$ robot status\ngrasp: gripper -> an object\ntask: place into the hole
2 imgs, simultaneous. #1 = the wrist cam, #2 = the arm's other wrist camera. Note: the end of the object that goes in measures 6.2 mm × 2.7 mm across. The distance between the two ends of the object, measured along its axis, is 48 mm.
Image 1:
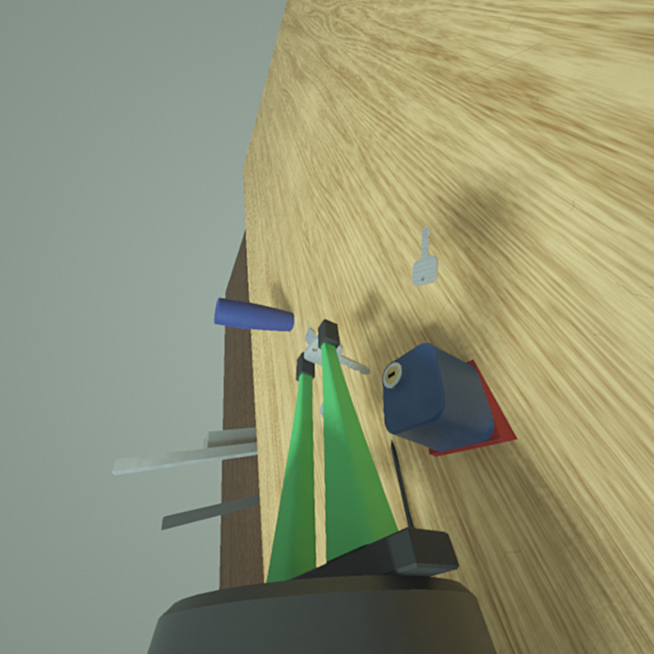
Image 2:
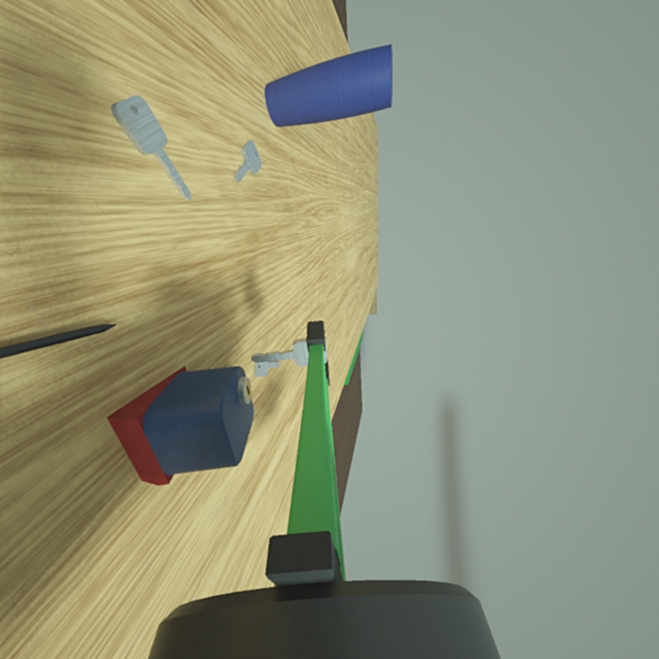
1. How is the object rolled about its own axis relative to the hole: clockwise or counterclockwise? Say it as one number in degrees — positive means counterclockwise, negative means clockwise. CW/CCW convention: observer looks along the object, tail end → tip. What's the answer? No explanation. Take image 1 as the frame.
14
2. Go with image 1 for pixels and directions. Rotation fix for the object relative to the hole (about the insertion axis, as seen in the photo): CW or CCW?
CW
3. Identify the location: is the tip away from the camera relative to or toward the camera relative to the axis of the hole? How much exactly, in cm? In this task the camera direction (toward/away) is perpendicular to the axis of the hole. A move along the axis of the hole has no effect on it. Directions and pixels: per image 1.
Away, 1.9 cm
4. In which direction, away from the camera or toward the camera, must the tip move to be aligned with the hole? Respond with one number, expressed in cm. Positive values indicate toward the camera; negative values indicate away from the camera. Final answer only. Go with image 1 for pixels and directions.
1.9
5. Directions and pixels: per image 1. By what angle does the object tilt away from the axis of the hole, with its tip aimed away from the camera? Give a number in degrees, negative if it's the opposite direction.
0
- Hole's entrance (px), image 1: (391, 374)
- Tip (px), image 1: (369, 372)
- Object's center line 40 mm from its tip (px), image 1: (320, 350)
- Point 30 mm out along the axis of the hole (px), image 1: (352, 357)
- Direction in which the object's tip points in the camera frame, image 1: [0.86, 0.42, 0.30]
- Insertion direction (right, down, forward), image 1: [0.86, 0.42, 0.30]
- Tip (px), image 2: (251, 358)
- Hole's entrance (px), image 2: (248, 390)
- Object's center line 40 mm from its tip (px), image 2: (313, 351)
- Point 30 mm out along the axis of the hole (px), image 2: (295, 384)
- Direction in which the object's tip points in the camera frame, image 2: [-0.99, 0.10, -0.05]
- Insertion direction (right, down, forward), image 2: [-0.99, 0.10, -0.05]
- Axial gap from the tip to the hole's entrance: 0.4 cm
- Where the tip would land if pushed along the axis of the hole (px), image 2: (245, 359)
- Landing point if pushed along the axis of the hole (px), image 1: (373, 374)
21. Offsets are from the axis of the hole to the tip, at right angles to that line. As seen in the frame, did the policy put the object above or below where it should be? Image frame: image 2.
Above
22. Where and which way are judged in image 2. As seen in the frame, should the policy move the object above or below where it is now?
Below
